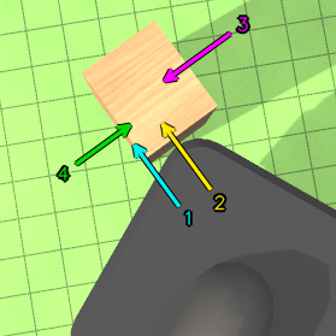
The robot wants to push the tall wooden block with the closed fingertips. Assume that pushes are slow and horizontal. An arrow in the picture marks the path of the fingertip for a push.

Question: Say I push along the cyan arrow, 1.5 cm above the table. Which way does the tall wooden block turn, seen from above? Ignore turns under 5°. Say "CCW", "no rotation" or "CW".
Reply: CW

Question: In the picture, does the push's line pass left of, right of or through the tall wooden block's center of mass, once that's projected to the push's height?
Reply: Left of it

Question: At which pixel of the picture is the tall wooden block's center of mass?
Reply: (149, 101)

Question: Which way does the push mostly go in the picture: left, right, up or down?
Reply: up

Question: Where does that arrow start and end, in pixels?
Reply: From (178, 205) to (135, 146)
